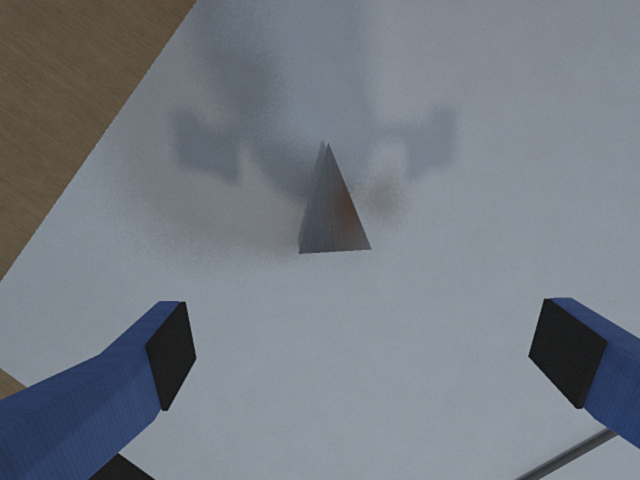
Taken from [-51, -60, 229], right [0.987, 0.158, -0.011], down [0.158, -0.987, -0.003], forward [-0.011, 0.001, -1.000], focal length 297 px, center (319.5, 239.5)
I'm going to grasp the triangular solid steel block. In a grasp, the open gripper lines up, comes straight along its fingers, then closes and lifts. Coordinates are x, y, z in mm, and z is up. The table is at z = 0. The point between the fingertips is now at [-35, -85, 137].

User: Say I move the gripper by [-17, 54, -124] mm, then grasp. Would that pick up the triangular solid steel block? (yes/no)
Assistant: yes

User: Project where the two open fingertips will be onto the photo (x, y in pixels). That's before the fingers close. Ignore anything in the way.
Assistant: [255, 201] and [401, 200]

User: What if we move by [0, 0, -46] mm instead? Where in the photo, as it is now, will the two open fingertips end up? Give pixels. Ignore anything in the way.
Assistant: [235, 301] and [464, 299]

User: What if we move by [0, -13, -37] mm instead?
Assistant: [224, 335] and [469, 334]

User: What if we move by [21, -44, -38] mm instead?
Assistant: [261, 410] and [503, 409]

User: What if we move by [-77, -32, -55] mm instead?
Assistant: [78, 335] and [291, 333]

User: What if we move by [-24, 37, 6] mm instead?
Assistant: [120, 199] and [486, 194]

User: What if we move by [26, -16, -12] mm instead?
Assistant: [271, 377] and [576, 375]

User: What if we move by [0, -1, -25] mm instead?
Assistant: [219, 313] and [488, 311]
